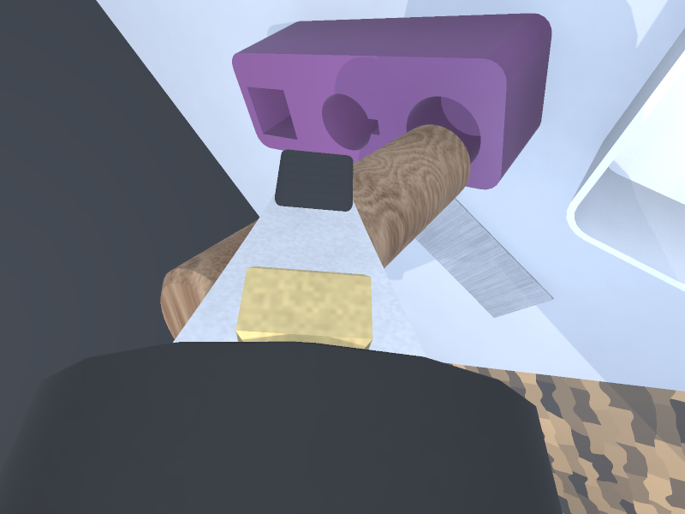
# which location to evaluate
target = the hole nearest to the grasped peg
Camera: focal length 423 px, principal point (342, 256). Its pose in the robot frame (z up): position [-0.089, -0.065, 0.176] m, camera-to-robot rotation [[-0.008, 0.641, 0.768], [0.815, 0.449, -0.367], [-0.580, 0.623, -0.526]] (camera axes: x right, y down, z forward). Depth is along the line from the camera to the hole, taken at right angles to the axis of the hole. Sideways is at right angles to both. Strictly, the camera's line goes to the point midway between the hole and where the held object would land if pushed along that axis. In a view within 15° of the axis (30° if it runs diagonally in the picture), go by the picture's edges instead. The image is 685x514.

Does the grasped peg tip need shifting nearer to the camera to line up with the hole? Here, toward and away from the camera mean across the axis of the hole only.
yes

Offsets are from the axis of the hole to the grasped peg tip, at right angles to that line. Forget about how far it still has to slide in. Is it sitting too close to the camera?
No

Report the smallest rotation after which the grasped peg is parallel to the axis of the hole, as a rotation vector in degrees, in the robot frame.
[1, 13, 0]

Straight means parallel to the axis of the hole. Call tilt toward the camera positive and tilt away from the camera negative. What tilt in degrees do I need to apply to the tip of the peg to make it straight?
+12°

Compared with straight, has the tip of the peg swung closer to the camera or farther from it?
farther

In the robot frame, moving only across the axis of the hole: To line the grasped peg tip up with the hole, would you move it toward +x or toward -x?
-x

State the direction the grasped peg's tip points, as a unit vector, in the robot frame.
[0.23, -0.01, -0.97]

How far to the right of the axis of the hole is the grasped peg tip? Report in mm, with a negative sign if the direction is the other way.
5

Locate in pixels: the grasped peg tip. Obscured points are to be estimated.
(433, 163)

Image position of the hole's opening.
(441, 135)

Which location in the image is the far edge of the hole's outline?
(420, 159)

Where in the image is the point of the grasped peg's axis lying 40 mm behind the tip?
(380, 204)

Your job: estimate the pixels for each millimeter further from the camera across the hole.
2.3

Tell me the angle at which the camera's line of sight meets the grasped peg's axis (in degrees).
29°

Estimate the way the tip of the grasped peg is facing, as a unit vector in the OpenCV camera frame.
[0.55, -0.46, 0.69]

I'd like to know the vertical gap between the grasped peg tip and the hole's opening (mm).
9 mm

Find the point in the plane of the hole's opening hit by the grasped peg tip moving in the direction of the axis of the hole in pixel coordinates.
(444, 151)
